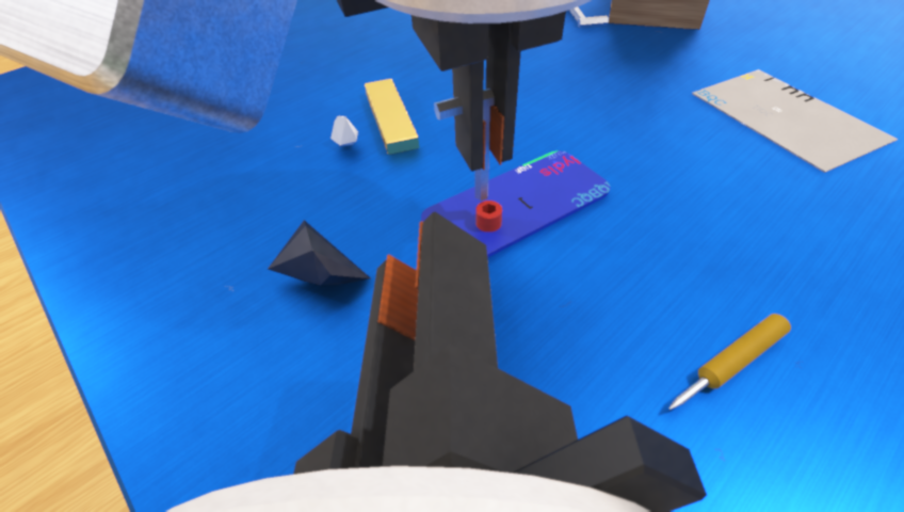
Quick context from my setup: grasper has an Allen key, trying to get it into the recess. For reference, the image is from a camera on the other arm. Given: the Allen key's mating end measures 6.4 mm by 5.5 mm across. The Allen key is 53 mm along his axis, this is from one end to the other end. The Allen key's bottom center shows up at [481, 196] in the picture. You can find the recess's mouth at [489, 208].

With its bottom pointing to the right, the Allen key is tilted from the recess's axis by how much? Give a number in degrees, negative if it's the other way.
0
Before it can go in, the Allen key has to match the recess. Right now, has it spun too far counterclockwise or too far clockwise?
clockwise
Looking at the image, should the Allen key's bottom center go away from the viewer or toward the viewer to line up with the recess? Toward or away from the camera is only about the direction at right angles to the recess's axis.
Toward
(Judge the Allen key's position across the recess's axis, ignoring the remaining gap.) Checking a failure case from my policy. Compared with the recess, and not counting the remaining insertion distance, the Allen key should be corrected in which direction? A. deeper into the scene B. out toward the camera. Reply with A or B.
B
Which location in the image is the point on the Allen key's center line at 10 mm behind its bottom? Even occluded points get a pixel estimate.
[481, 179]
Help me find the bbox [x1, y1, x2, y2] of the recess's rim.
[482, 203, 496, 213]
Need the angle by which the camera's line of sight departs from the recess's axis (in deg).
48
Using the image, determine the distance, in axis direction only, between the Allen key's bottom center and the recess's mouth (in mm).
2.6
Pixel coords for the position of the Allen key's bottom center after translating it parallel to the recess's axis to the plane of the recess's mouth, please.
[481, 200]
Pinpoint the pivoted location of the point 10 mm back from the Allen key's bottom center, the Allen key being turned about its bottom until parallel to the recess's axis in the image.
[481, 178]
